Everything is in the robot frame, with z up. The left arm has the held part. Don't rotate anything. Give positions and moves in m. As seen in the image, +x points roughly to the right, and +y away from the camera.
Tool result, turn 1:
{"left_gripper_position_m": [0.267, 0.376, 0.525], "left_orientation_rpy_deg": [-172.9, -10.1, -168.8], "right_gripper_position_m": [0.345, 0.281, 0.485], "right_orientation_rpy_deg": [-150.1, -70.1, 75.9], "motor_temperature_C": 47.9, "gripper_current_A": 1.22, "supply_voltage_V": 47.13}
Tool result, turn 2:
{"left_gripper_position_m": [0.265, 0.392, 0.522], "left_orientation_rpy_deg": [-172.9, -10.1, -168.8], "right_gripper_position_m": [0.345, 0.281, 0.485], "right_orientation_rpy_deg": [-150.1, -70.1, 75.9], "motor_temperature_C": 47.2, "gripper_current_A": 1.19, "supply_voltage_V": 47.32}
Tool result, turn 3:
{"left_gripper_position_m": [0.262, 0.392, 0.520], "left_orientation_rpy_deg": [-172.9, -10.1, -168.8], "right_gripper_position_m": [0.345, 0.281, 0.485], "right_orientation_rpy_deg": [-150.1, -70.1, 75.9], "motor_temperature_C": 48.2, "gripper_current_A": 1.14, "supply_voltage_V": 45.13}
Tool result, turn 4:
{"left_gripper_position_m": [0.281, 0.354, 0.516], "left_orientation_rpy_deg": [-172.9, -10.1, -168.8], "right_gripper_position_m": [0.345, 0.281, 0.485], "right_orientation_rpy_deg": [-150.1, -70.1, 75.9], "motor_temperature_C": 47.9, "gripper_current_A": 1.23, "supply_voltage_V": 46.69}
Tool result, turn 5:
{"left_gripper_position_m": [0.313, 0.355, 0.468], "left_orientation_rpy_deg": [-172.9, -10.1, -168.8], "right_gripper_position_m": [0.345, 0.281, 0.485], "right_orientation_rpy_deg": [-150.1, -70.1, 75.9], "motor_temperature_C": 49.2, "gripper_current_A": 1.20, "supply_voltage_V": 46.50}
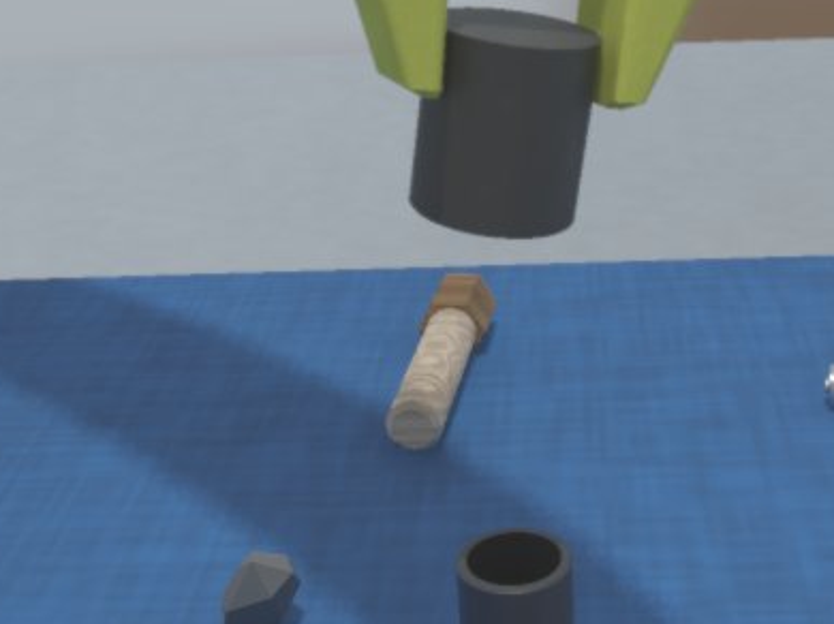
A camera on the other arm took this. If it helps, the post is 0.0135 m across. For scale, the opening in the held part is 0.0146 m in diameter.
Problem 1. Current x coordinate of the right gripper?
0.345

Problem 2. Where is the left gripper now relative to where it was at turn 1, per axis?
[0.046, -0.021, -0.057]
